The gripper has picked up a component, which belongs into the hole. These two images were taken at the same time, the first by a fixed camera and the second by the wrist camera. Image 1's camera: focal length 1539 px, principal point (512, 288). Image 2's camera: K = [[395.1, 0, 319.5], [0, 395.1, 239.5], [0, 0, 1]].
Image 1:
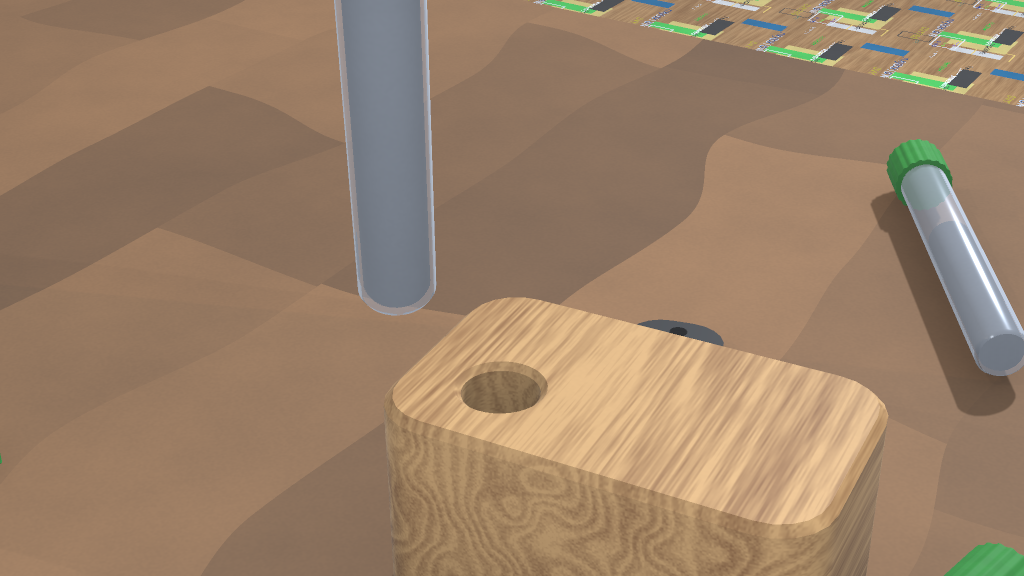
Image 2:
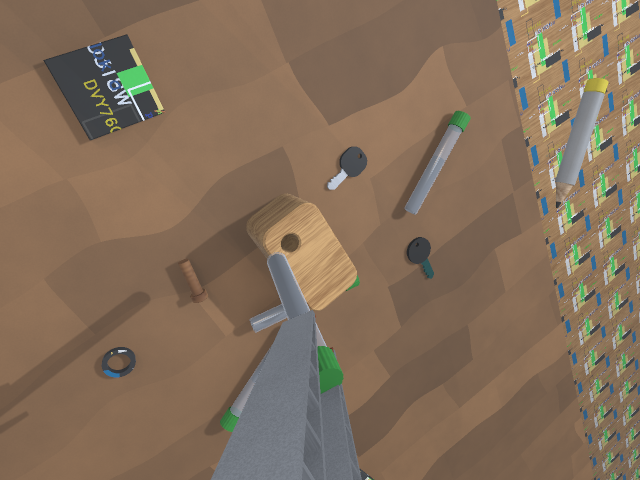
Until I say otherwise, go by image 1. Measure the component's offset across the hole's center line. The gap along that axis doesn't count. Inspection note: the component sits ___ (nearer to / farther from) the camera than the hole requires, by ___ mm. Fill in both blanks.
Nearer to, 9.3 mm
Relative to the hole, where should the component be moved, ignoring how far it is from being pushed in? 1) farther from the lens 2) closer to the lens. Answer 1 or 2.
1
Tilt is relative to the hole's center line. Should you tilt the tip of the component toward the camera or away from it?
toward
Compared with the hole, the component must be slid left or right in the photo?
Right
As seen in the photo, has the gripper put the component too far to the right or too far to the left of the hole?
It has put it too far to the left.
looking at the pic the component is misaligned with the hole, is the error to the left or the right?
to the left
